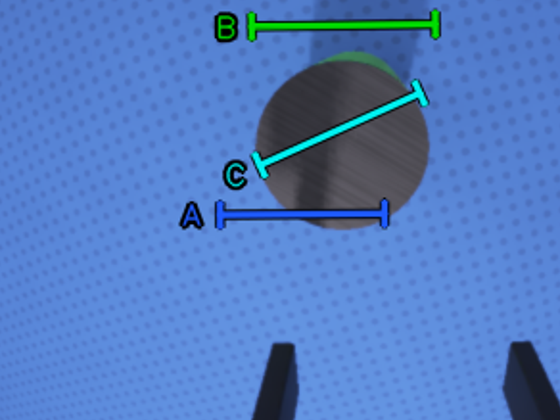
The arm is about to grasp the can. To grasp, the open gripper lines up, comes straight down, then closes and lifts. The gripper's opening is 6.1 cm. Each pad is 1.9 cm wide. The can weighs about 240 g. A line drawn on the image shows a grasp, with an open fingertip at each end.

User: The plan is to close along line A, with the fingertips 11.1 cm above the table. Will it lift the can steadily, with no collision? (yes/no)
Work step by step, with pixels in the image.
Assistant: Open fingertips: (220, 214) and (384, 213)
Way in: a finger hits the can at (389, 212).
Answer: no
